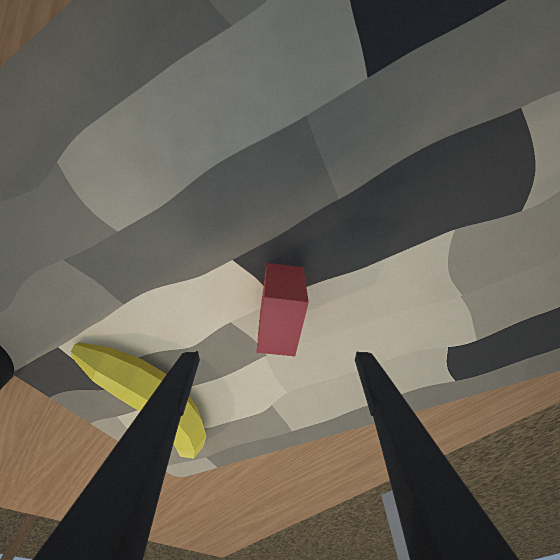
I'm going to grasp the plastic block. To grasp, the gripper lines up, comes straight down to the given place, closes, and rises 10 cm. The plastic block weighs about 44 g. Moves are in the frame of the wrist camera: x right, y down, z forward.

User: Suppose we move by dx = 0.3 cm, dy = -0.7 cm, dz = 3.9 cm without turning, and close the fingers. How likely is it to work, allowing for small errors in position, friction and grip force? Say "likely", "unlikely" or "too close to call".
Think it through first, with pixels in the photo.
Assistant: Open fingertips: (220, 328) and (343, 328)
Their height above the table: 3.6 cm
Way in: clear.
The fingers overlap it by 0.5 cm from their tips.
Width at the pads: 2.6 cm
Once gripped, the pads press on it about 5° from head-on.
Weight: about 44 g
Center of mass: (280, 308), 0.4 cm horizontally from the middle of where it's gripped
The pads can hold that.
Answer: likely

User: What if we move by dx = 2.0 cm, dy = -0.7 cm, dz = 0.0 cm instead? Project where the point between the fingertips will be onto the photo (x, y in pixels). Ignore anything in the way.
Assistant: (317, 342)

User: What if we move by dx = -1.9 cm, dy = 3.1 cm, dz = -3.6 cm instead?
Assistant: (227, 463)
